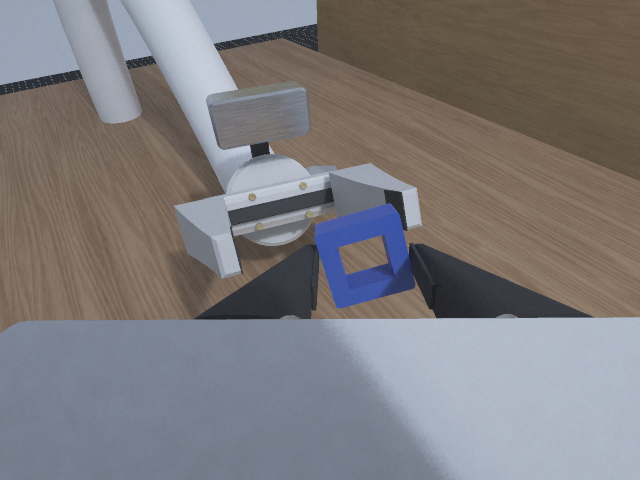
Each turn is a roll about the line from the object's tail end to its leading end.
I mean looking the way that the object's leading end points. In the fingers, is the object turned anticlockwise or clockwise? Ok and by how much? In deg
anticlockwise, 15°
